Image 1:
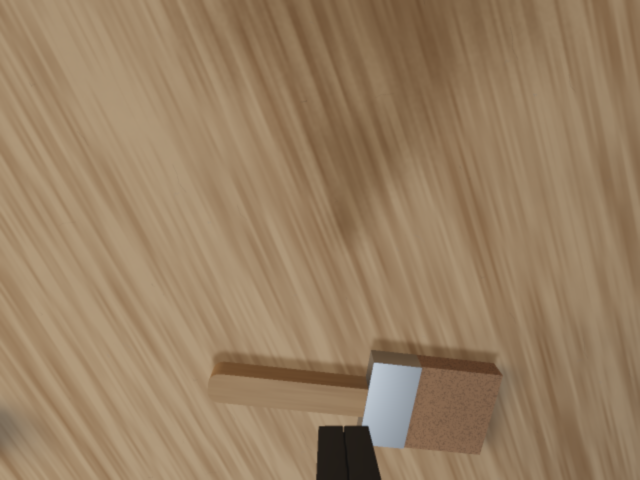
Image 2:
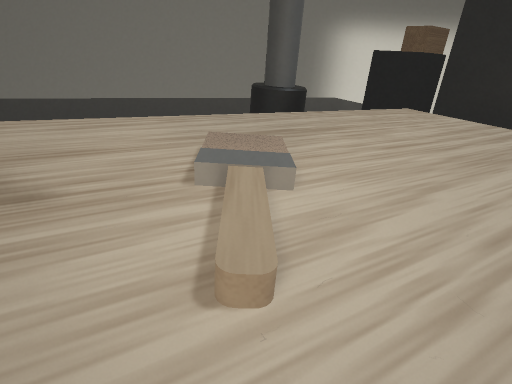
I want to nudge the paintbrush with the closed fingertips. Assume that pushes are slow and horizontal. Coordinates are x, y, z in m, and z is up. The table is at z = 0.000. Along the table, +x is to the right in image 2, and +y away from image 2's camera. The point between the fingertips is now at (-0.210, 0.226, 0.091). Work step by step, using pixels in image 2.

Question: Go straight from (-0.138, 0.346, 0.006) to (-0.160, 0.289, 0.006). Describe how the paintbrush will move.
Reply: Center of mass: (245, 171)
Path: (289, 136) to (263, 156)
The line of the push goes through the center of mass.
That leaves almost no lever to turn it.
Answer: It slides along with almost no turn.
